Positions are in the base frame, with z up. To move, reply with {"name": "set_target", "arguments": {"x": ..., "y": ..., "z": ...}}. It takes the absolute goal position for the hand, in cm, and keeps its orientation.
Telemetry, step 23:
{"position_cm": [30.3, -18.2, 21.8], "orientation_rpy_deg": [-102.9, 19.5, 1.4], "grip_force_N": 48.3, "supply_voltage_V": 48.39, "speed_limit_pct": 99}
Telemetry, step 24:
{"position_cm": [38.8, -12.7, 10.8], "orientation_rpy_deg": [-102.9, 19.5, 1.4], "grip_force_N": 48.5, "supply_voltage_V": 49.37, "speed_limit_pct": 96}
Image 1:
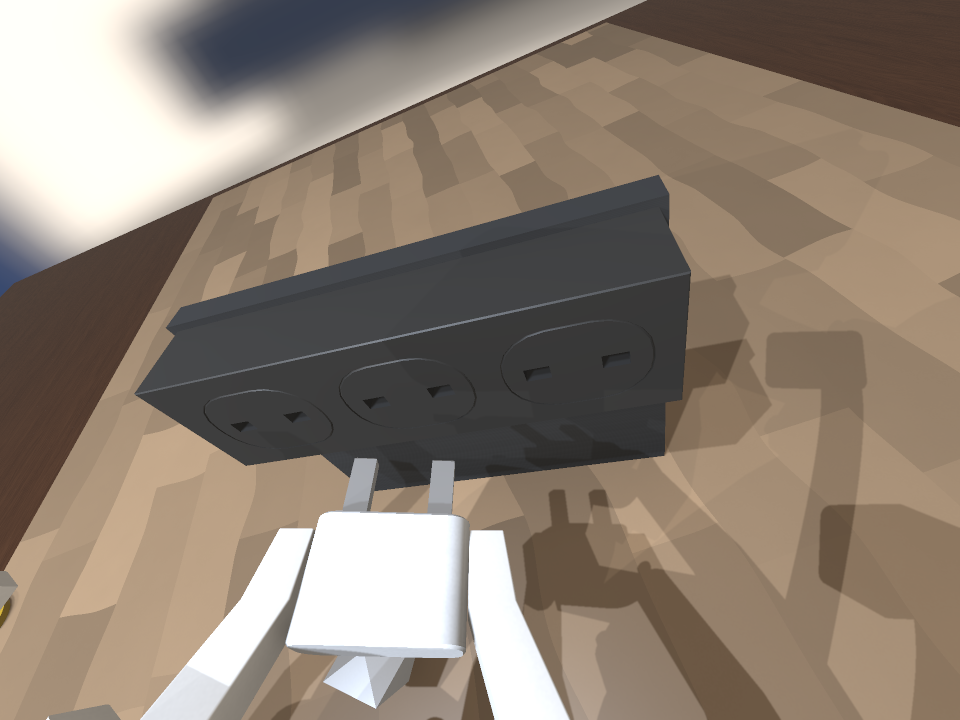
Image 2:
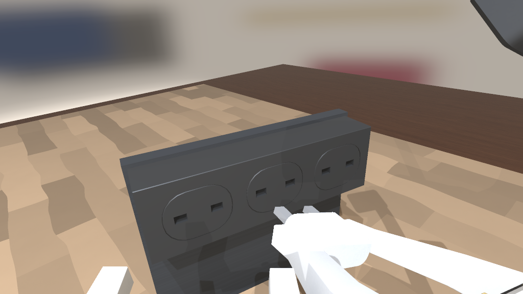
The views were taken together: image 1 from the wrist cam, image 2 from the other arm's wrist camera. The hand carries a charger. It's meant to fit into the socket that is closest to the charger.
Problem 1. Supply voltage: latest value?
49.37 V
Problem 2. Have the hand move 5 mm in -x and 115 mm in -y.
{"name": "set_target", "arguments": {"x": 38.3, "y": -24.2, "z": 10.8}}
